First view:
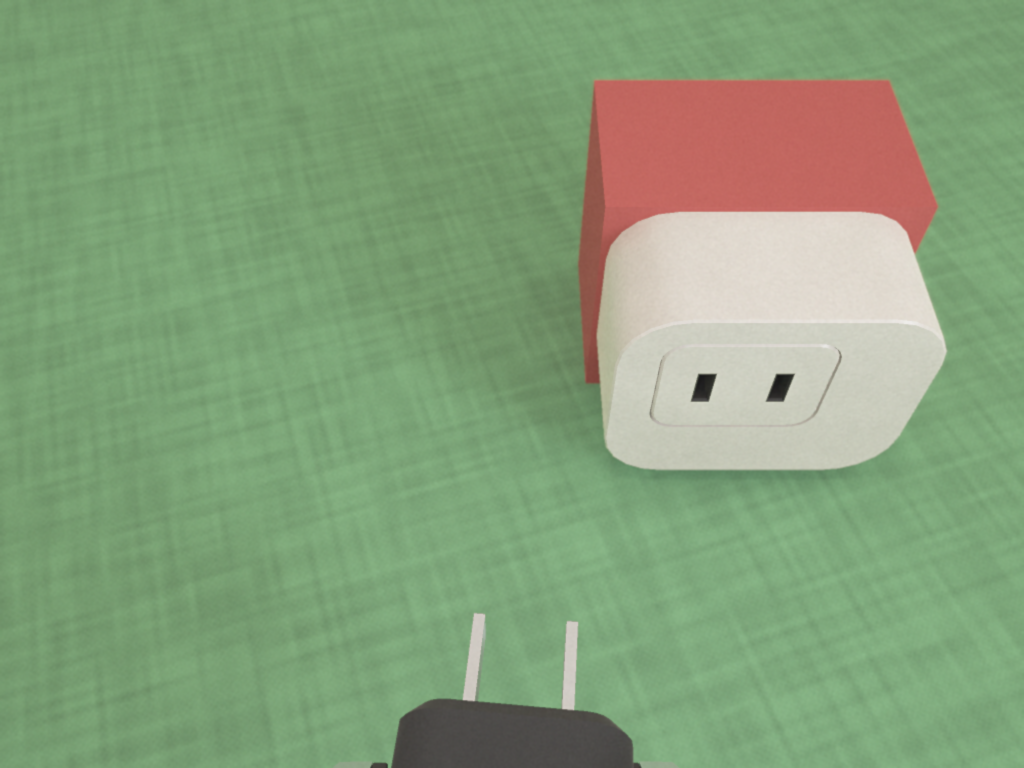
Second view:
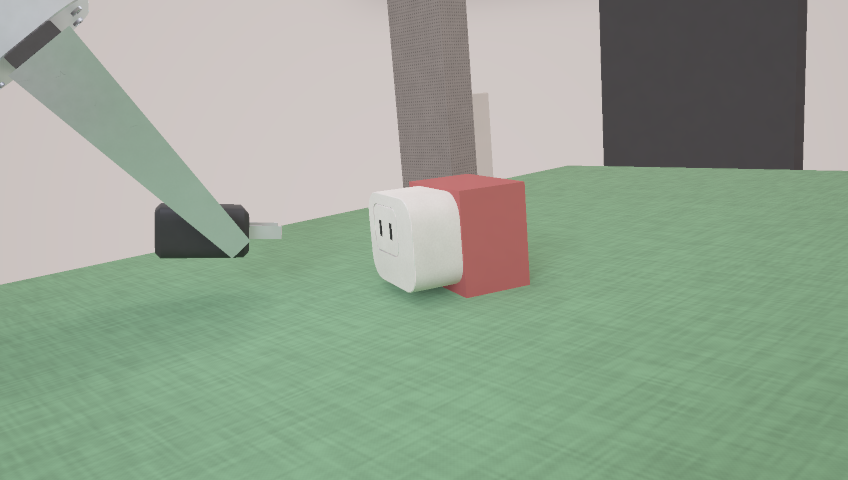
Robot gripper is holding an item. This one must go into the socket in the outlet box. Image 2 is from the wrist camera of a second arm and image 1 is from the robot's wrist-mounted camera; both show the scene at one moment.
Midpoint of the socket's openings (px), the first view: (741, 387)
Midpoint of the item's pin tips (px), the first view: (525, 627)
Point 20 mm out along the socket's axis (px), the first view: (760, 493)
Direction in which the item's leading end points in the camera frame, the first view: [0.09, -0.71, 0.70]
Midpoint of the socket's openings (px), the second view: (385, 229)
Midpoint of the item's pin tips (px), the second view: (279, 230)
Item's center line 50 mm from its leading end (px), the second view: (172, 230)
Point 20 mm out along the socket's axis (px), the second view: (345, 236)
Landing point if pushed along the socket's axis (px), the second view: (359, 218)
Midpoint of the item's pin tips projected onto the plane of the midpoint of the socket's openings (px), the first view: (522, 384)
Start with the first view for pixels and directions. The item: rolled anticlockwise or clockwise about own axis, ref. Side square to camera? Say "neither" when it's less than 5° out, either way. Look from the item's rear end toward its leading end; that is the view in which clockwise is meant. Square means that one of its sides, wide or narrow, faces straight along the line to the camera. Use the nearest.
neither
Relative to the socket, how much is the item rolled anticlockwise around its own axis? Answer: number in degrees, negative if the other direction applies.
0
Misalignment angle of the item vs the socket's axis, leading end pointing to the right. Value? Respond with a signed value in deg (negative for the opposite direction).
4
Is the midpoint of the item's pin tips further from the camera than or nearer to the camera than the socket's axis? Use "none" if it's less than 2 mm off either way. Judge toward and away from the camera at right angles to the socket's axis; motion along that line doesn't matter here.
Nearer
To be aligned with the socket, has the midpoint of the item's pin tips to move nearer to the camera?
No
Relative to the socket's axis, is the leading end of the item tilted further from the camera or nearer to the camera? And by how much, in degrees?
Further, 9°
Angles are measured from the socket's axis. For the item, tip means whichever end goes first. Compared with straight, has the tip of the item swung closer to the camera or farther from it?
farther
